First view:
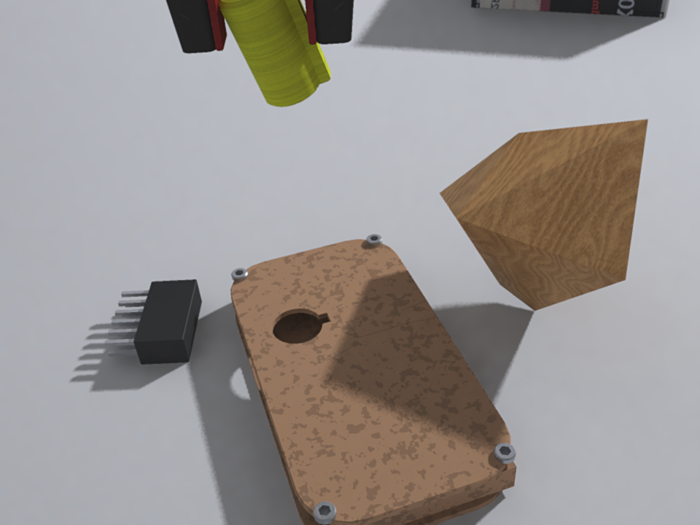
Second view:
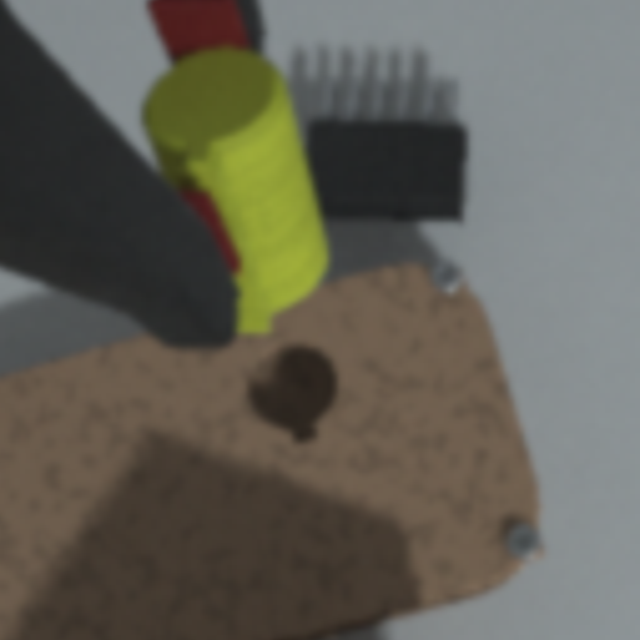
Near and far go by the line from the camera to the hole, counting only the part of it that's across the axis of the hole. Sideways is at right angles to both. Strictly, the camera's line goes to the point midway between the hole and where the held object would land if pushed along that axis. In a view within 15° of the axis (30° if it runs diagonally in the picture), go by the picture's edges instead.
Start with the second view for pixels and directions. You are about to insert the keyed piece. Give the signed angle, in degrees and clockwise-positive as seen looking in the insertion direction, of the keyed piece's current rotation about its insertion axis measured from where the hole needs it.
+17°
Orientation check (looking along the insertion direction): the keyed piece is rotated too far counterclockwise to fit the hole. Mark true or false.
False
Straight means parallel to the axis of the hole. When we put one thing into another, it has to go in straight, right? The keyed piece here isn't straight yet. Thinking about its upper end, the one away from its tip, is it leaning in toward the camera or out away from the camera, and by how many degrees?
Out away from the camera, 16 degrees.
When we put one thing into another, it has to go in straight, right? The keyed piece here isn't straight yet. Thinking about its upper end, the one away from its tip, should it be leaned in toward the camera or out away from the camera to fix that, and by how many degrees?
In toward the camera, 16 degrees.
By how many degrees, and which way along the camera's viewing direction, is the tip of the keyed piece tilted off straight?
16° toward the camera
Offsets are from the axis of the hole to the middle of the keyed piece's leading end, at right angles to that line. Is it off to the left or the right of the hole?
right
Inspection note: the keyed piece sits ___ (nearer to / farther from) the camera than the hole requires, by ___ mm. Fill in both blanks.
Nearer to, 10.3 mm
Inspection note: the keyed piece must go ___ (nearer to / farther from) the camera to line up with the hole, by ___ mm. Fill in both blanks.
Farther from, 10.3 mm
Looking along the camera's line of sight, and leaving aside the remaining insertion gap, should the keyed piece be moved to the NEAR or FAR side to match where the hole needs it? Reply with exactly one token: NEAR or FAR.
FAR
